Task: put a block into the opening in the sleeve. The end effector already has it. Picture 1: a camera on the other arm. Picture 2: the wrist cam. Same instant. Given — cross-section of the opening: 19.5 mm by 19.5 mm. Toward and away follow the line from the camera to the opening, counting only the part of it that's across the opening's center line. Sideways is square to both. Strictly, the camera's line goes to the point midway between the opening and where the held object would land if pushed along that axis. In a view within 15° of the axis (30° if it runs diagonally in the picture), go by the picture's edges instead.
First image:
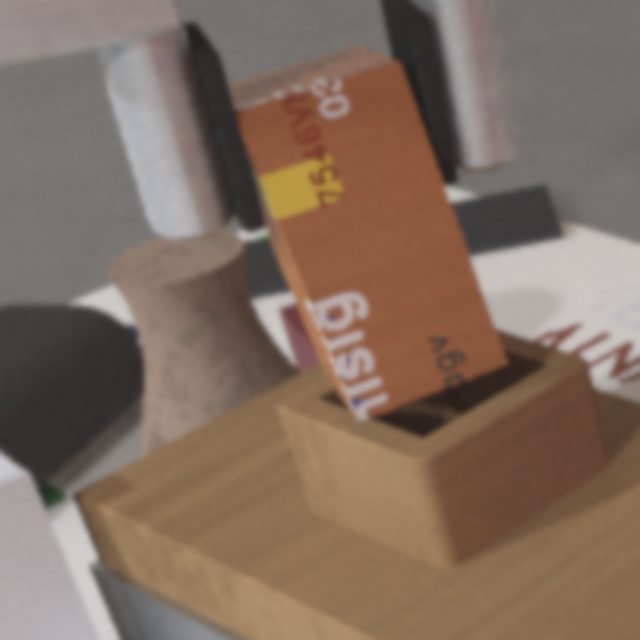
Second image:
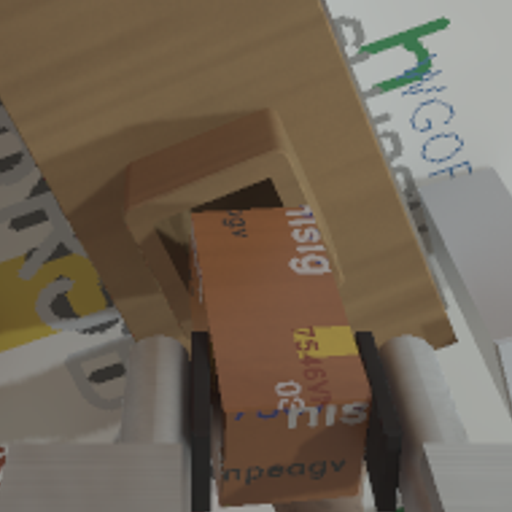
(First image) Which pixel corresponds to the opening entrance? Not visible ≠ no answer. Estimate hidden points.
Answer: (433, 381)
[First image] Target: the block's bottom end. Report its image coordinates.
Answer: (417, 373)
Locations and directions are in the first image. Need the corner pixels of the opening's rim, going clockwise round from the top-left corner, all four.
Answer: (317, 398), (443, 329), (549, 364), (423, 438)
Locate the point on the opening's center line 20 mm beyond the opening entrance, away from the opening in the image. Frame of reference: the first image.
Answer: (393, 229)
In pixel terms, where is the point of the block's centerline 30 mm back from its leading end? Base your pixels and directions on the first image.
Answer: (324, 133)
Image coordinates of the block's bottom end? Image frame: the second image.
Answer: (248, 254)
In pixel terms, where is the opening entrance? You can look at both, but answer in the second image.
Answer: (235, 250)
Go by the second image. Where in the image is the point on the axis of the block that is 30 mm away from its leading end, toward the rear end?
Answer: (284, 412)
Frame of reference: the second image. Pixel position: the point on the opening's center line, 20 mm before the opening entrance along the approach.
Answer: (246, 332)
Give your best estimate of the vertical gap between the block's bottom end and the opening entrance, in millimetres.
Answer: 2.0 mm
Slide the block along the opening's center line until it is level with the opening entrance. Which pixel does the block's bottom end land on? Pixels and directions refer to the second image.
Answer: (247, 247)
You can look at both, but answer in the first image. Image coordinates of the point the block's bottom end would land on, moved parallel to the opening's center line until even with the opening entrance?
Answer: (420, 388)
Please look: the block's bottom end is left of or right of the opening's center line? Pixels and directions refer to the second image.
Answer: right
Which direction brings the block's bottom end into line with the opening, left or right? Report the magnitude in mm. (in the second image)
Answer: left, 1.9 mm
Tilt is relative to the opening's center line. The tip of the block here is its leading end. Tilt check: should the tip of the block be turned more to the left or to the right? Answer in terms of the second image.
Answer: right
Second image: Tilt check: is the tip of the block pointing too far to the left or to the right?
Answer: left
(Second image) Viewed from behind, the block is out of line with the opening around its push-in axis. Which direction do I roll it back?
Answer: Counterclockwise
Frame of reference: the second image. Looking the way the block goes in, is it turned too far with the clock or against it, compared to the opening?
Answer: With it
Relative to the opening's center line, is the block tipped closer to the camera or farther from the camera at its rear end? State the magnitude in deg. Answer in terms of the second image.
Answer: farther, 9 degrees
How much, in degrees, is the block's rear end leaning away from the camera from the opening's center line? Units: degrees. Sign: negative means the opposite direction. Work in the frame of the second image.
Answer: +9
